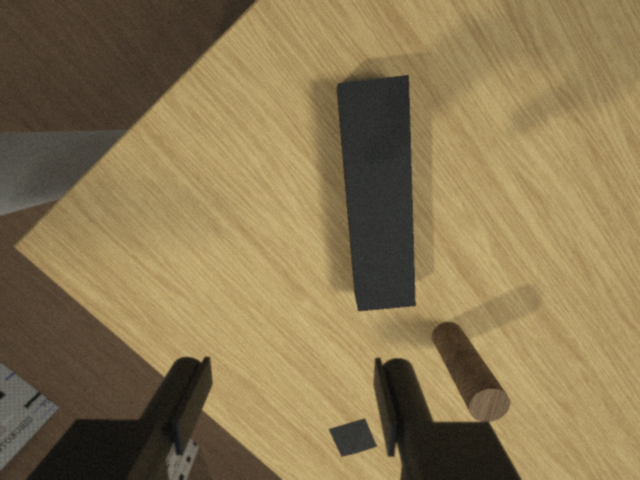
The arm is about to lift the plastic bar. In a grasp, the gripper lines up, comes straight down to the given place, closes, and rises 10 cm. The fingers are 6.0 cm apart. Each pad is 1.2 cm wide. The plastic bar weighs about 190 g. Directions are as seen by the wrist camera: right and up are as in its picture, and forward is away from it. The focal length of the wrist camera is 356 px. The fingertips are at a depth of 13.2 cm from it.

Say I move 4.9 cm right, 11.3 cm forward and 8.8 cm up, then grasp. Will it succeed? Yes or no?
Yes
